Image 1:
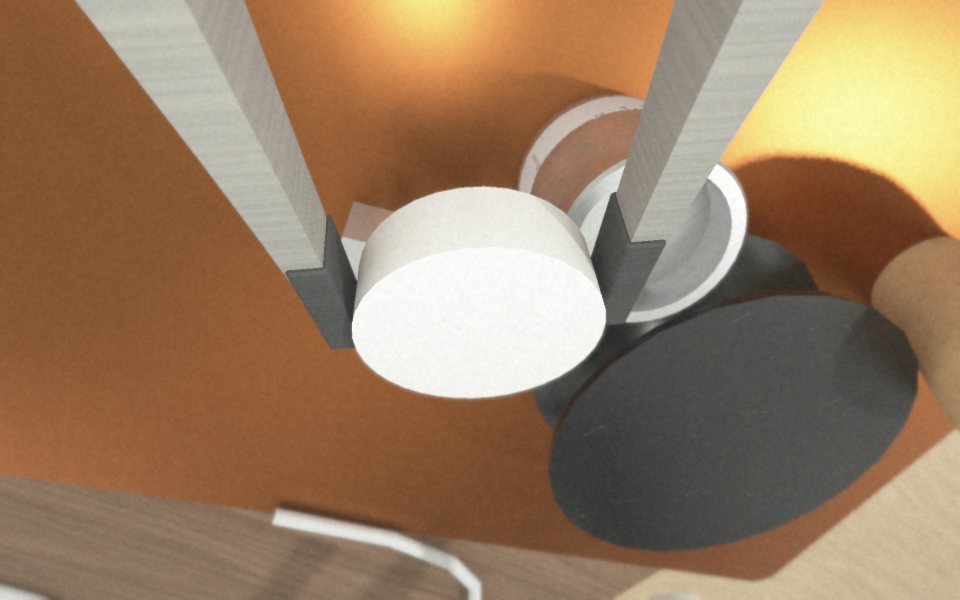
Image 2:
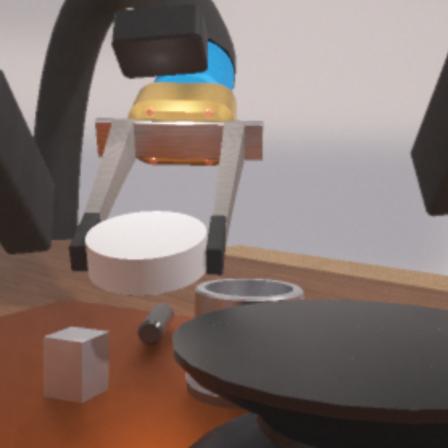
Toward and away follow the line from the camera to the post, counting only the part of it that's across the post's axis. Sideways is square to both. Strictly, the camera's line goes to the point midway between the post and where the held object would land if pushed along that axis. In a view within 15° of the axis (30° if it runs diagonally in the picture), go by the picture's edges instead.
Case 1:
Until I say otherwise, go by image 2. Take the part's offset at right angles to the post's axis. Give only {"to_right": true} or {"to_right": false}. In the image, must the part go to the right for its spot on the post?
{"to_right": true}
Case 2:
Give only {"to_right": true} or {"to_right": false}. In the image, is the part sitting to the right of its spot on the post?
{"to_right": false}
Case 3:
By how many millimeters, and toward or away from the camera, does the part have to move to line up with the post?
3.6 mm toward the camera.
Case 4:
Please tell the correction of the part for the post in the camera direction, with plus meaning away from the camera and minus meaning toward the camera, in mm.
-3.6 mm
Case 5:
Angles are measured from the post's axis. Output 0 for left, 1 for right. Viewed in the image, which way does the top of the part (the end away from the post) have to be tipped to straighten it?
1
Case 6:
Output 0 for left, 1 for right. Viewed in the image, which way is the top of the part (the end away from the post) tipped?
0
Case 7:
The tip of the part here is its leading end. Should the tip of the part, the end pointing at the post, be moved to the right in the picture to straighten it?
No
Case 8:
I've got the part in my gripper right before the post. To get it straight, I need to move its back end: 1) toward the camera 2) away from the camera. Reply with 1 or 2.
2
